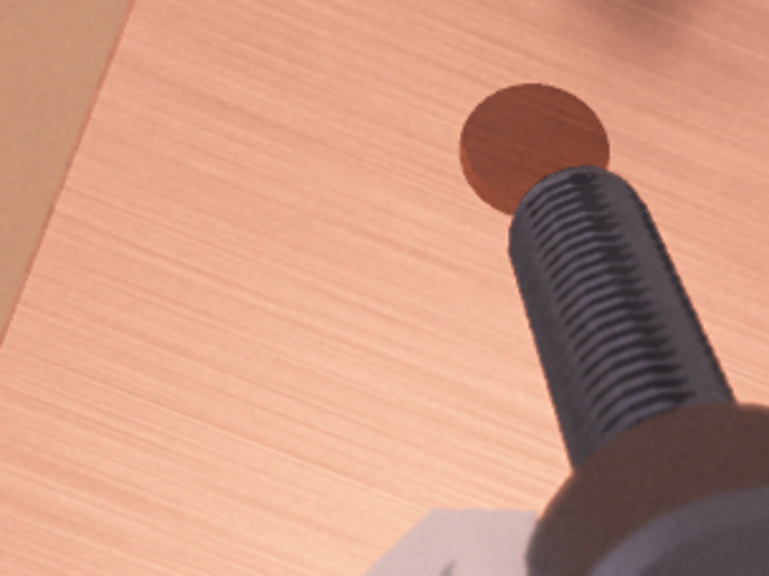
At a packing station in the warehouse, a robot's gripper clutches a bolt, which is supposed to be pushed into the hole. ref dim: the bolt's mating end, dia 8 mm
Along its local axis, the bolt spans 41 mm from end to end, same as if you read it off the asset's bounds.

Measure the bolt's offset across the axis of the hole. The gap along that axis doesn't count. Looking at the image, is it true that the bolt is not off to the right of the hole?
No
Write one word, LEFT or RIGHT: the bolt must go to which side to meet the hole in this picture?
LEFT
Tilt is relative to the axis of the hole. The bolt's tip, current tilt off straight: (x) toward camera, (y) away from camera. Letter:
y
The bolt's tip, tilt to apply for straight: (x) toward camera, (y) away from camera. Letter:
x
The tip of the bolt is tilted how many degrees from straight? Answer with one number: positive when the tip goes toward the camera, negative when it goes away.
-9°
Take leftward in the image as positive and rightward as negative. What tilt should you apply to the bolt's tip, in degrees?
-12°
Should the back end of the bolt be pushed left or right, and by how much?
Left, 12°
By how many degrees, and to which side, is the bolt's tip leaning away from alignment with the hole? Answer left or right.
12 degrees, left
